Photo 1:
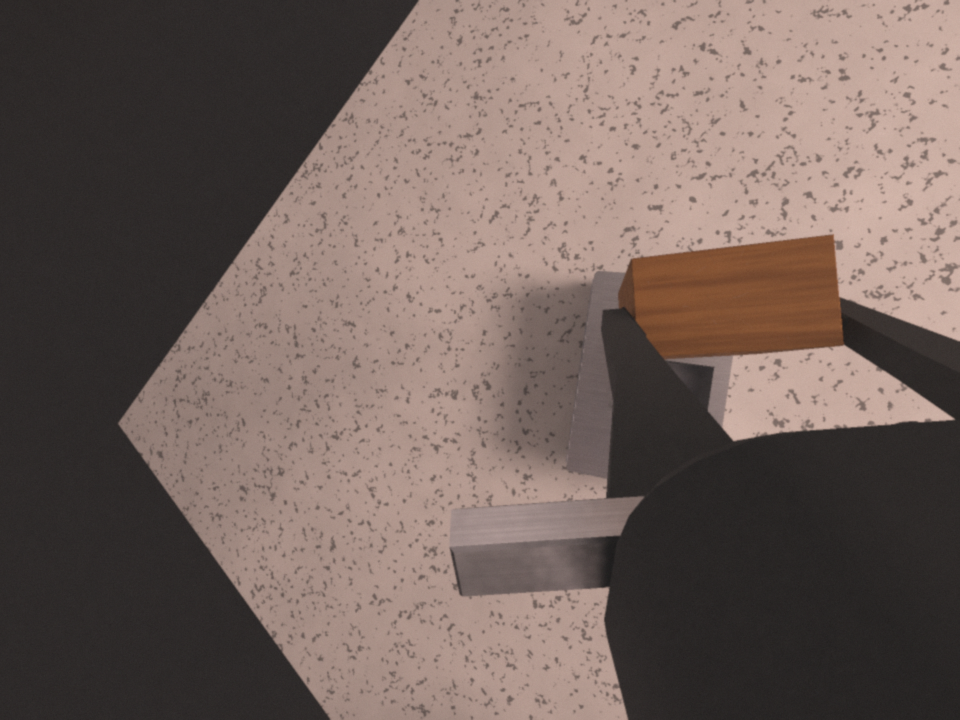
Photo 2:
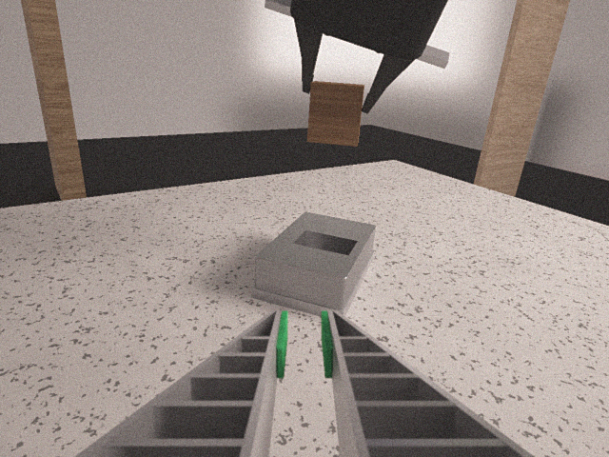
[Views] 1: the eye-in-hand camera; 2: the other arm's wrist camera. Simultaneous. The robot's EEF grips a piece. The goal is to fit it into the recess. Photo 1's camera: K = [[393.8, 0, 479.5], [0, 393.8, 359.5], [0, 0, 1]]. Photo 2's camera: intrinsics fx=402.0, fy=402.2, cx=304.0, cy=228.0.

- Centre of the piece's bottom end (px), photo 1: [683, 322]
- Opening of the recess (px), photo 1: [659, 389]
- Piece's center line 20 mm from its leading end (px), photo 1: [700, 314]
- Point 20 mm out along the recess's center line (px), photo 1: [666, 391]
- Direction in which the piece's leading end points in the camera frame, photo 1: [0.27, 0.03, 0.96]
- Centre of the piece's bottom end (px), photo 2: [333, 141]
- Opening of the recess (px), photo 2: [325, 242]
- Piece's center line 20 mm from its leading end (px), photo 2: [335, 116]
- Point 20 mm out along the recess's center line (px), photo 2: [328, 219]
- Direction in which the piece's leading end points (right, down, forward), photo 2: [-0.06, 0.92, 0.39]
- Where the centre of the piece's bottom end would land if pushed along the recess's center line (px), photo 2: [325, 229]
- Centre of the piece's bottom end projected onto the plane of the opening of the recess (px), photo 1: [649, 340]

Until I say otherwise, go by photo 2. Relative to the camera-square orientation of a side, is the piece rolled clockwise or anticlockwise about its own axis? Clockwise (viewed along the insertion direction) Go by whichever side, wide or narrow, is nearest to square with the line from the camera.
Clockwise

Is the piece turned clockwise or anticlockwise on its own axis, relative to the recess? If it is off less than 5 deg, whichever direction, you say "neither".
Anticlockwise

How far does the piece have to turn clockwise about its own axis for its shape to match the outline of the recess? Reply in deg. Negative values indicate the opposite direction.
11

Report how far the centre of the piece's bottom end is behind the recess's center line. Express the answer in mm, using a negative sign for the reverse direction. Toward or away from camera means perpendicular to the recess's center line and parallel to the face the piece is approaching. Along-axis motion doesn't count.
26

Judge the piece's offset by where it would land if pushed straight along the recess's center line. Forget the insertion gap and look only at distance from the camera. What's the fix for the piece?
Move it toward the camera.

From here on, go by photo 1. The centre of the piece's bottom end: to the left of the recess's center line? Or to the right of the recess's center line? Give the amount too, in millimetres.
5 mm left

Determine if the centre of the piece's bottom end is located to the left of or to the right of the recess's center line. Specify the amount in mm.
5 mm left
